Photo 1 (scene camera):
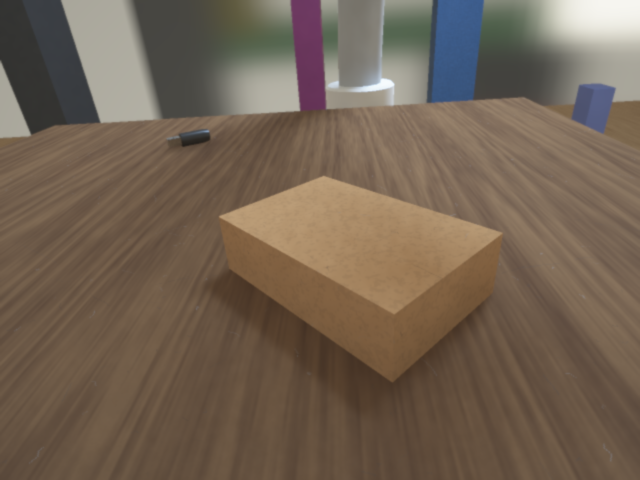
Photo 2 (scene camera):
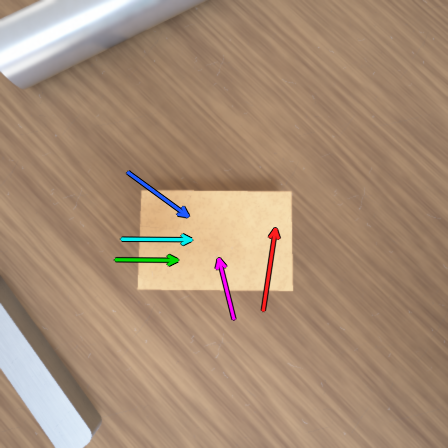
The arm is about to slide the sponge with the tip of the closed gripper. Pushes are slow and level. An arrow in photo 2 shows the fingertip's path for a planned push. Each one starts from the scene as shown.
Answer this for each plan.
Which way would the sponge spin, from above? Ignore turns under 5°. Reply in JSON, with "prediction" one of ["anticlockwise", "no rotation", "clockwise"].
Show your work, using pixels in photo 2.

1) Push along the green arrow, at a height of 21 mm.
Center of mass: [216, 240]
Path: [116, 259] to [176, 260]
Looking along the push, its line passes 14 mm right of the center of mass.
Pushing on the right turns it counterclockwise.
Answer: {"prediction": "anticlockwise"}

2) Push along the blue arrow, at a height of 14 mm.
Center of mass: [216, 240]
Path: [128, 172] to [187, 215]
Looking along the push, its line passes 2 mm left of the center of mass.
The fingertip meets that side 54° from head-on, so it slides along it, and the force ends up right of the center of mass.
That turns it counterclockwise.
Answer: {"prediction": "anticlockwise"}
